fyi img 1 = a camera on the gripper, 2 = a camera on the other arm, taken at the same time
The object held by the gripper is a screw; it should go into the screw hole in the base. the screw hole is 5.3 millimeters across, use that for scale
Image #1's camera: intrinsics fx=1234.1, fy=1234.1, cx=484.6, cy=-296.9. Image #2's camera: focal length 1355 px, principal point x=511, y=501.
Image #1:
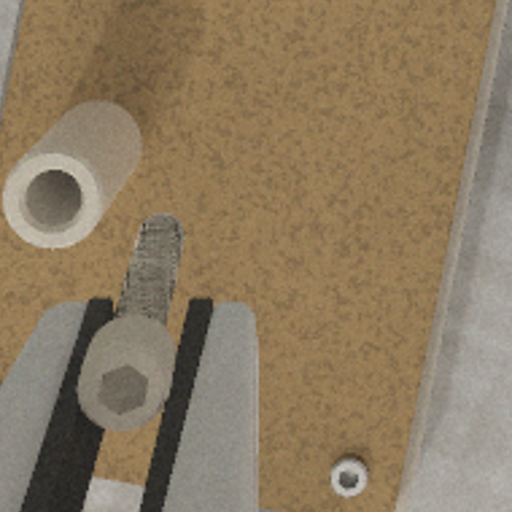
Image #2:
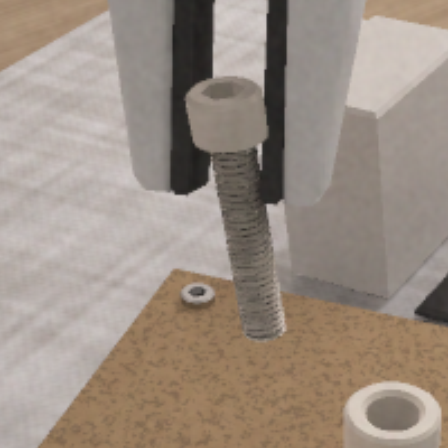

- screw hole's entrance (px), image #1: x=52, y=199
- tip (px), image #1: x=161, y=233
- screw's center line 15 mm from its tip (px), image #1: x=139, y=326
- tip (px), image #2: x=264, y=330
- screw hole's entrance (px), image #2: x=393, y=410
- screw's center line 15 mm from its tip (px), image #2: x=238, y=181
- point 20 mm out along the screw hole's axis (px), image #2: x=401, y=231
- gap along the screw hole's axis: 8 mm
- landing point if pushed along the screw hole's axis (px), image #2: x=267, y=399
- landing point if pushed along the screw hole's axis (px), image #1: x=182, y=197
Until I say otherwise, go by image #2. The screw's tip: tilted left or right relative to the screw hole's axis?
right
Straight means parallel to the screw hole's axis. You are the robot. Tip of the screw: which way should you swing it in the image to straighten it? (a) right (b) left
b
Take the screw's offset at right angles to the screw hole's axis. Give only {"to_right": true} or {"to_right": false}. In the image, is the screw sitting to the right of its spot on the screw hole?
{"to_right": false}
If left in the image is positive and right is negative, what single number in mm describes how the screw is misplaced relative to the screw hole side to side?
+12 mm
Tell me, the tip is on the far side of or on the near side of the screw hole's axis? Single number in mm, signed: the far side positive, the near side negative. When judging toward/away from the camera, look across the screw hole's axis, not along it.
1
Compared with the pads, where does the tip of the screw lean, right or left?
right
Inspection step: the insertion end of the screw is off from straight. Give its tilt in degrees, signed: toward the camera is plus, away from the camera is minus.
3°
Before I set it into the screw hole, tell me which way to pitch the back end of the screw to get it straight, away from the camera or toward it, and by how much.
Toward the camera by 3°
